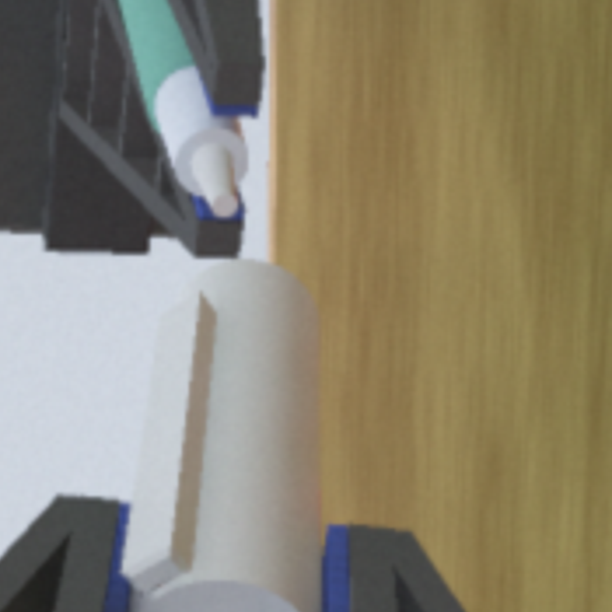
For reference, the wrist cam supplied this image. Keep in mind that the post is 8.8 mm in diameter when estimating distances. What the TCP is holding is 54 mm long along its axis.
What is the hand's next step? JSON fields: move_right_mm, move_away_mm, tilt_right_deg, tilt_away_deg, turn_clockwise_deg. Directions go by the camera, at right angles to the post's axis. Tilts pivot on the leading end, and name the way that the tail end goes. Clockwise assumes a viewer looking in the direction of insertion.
{"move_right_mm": 1.5, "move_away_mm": 3.8, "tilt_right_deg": 8, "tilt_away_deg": 8, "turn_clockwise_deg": 0}
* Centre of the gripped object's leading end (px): (244, 327)
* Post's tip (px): (224, 205)
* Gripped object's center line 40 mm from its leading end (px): (228, 559)
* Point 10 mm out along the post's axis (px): (238, 251)
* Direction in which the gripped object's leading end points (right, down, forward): [0.08, -0.54, 0.84]
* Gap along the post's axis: 30 mm
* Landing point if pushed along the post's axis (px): (201, 177)
